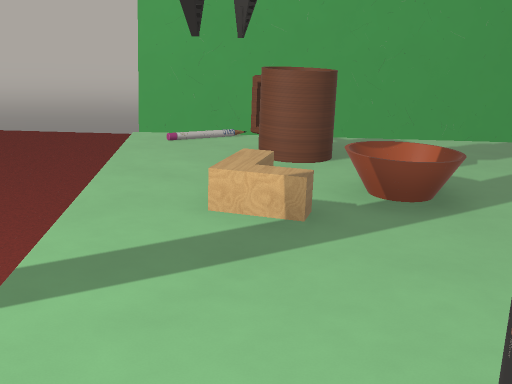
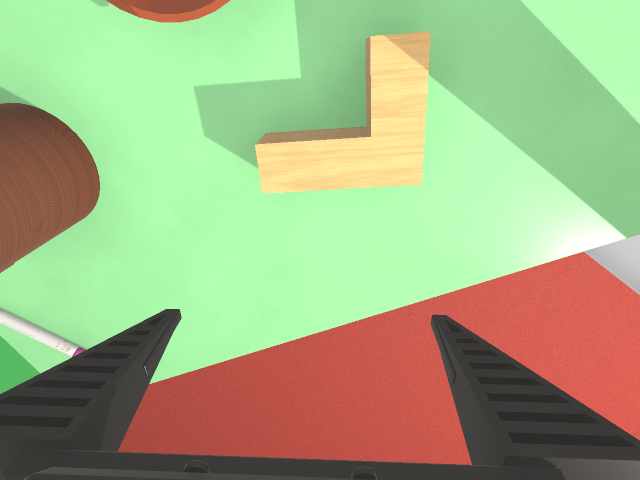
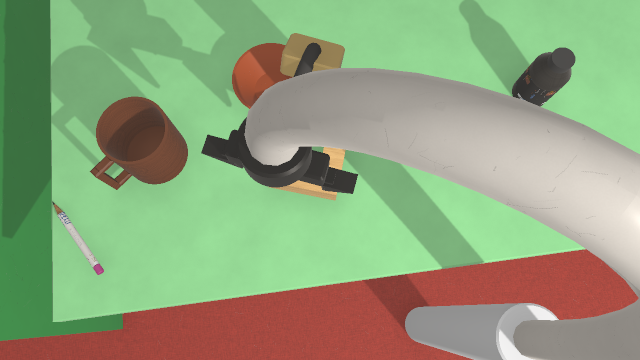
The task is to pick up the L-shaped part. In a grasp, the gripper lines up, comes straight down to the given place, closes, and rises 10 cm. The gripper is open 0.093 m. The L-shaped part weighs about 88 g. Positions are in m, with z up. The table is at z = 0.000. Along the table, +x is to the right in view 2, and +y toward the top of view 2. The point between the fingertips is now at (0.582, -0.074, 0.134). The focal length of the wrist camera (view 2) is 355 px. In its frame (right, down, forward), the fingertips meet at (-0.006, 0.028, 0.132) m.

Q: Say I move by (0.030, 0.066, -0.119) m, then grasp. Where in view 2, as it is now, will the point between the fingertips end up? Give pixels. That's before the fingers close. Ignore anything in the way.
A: (369, 94)

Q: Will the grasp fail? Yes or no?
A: No
